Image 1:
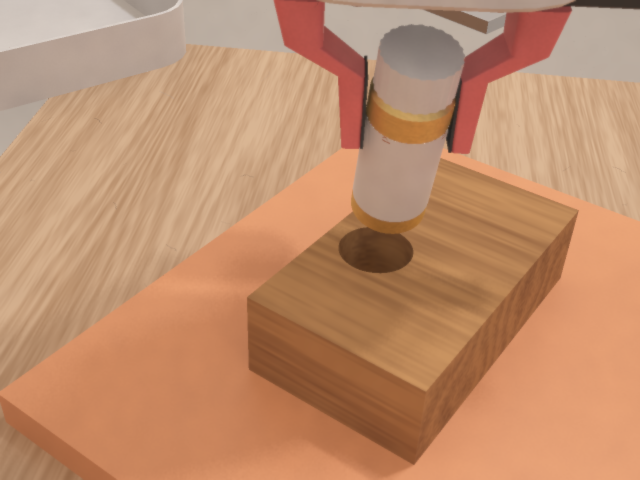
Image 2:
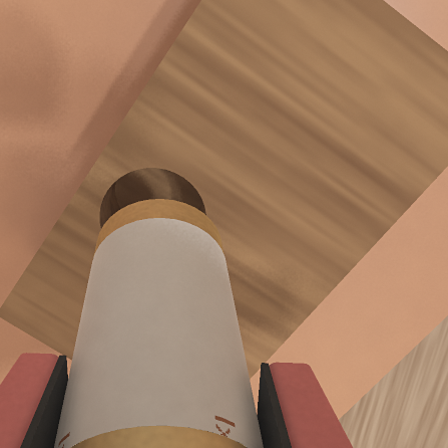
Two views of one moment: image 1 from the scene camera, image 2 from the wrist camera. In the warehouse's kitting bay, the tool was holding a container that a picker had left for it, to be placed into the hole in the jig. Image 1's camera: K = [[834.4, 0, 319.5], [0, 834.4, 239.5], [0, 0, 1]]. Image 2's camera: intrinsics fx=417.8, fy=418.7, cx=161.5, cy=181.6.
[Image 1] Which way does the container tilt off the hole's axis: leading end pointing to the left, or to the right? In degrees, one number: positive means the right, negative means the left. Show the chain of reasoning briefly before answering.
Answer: Leading end at [387, 208]
50 mm back along its center line: [412, 93]
If it were straight, that would be at [401, 68]
The difference has a component of 13.5 px to the right
At about 3.51 px/mm, that's 13.5 / 3.51 = 3.8 mm
Its rear end leans asin(3.8 / 50) = 4° that way, so its leading end points to the left
So: -4
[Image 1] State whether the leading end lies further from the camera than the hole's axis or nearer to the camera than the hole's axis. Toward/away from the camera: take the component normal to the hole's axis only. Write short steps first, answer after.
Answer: Image 1: leading end at [387, 208], hole at [375, 249]
Image 2: leading end at [159, 245], hole at [152, 219]
Let g be the gap along the axis, d the offset away from image 1's camera, and s the offset to the right in image 1
s ≈ 2.4 mm
In image 1 it looks 13.7 mm out along the axis: 0.79 g + 0.61 d = 13.7
In image 2 it looks 4.6 mm out along the axis: 0.37 g - 0.92 d - 0.1 s = 4.6
Solving: g = 16.3 mm, d = 1.3 mm
So: further
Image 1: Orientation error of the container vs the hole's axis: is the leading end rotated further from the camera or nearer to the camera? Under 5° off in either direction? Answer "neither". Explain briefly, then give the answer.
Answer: If it were straight, the container would be seen about 55° from end-on
It's seen about 41° from end-on
Its rear end leans 55 - 41 = 14° nearer to the camera, so its leading end points further from the camera
So: further
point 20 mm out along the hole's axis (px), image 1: [380, 200]
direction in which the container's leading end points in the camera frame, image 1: [-0.08, 0.61, 0.78]
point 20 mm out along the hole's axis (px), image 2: [145, 257]
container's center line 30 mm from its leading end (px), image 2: [159, 385]
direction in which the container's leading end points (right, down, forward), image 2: [0.00, -0.51, 0.86]
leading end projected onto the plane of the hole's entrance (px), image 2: [163, 216]
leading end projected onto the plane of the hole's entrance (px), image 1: [383, 247]
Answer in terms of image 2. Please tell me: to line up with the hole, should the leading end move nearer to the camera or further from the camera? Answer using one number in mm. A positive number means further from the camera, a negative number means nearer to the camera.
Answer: 1.4
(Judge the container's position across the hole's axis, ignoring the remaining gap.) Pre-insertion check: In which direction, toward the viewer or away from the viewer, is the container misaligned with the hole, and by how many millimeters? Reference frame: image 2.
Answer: Toward the viewer, 1.4 mm
